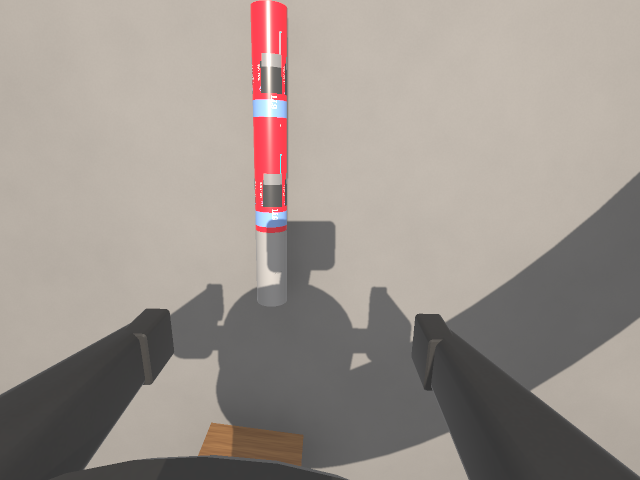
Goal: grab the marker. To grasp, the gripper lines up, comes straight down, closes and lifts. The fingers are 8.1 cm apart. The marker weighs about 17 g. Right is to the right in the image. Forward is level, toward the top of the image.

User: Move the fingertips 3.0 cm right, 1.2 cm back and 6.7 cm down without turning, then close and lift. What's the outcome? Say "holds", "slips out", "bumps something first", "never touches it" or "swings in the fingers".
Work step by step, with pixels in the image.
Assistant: Open fingertips: (284, 285) and (437, 288)
Their height above the table: 1.1 cm
Way in: a finger hits the marker at (269, 274).
Answer: bumps something first
